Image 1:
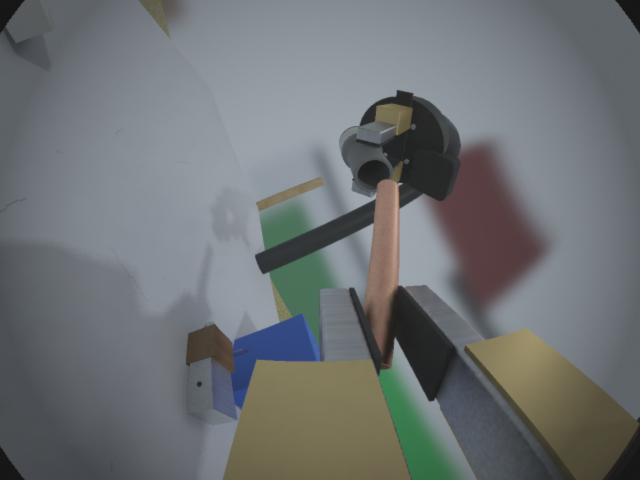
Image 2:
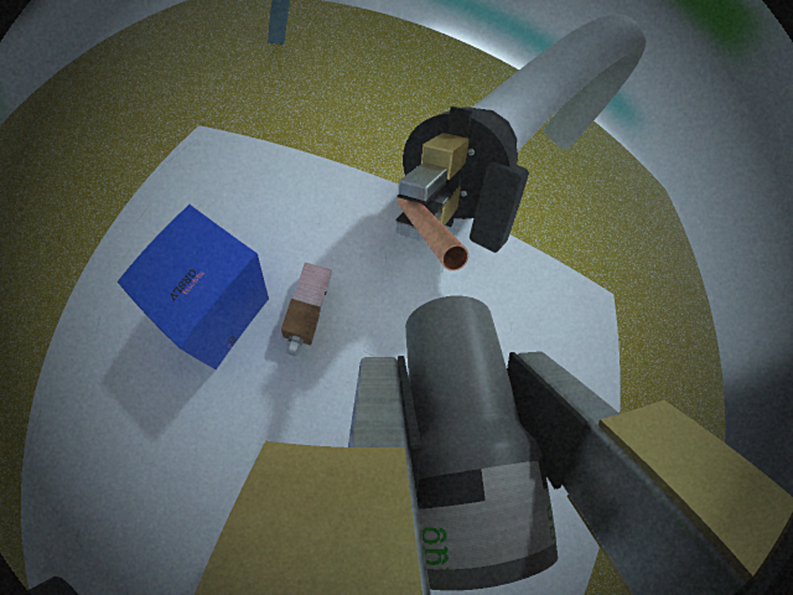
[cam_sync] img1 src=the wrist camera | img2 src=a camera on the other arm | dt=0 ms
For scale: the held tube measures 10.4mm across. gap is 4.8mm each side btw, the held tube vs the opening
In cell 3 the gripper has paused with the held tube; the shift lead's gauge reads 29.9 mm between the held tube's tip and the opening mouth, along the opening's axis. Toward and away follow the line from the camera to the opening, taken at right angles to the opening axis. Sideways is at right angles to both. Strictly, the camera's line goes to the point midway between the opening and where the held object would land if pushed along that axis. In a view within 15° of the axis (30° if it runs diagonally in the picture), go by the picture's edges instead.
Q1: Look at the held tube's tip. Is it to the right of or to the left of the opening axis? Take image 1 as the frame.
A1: Right
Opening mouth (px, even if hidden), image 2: (448, 324)
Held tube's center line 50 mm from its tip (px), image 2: (419, 215)
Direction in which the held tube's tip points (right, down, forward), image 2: [0.19, 0.54, -0.82]
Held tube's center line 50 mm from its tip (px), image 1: (383, 278)
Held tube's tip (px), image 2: (455, 258)
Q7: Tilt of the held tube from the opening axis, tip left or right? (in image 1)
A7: Right
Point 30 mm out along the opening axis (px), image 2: (435, 255)
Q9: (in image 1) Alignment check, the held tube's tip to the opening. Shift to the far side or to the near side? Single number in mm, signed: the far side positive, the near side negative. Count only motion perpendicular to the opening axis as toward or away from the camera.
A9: 7
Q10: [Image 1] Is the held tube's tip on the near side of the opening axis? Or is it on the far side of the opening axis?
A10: Near side
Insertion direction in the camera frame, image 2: [0.03, 0.73, -0.68]
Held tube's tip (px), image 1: (387, 188)
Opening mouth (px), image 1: (373, 175)
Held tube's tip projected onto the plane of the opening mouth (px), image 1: (374, 164)
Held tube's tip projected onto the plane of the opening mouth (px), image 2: (473, 325)
